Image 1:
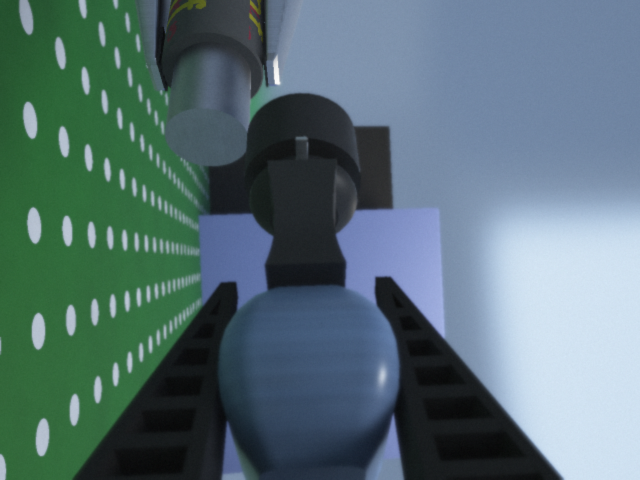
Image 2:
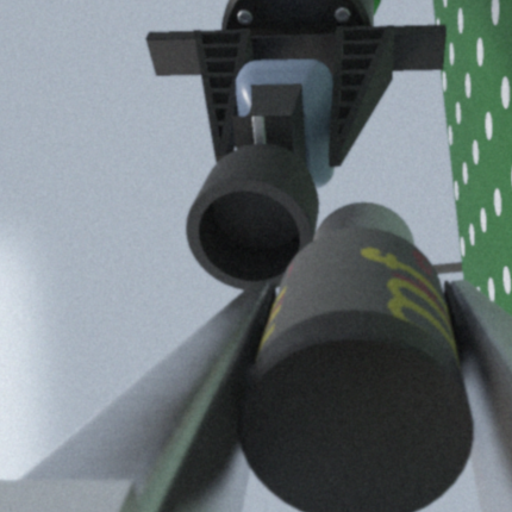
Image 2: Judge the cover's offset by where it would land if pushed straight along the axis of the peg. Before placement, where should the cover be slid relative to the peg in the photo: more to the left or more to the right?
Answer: It should be slid more to the right.

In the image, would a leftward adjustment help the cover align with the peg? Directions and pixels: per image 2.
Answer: No

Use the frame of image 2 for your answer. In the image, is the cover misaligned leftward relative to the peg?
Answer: Yes

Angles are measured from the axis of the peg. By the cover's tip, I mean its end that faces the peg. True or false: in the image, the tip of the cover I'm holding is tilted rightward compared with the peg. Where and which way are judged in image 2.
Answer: True

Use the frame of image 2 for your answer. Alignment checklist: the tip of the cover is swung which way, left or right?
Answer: right

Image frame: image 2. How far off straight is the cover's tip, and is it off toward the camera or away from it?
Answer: 8°, away from the camera

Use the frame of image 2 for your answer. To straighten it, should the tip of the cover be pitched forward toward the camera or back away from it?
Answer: The tip should be pitched forward toward the camera.
